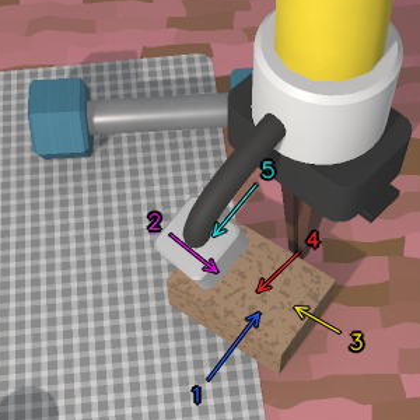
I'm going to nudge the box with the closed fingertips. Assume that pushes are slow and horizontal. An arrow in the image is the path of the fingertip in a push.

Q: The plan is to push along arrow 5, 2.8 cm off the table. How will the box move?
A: It slides, and turns counterclockwise by about 15° (seen from above).
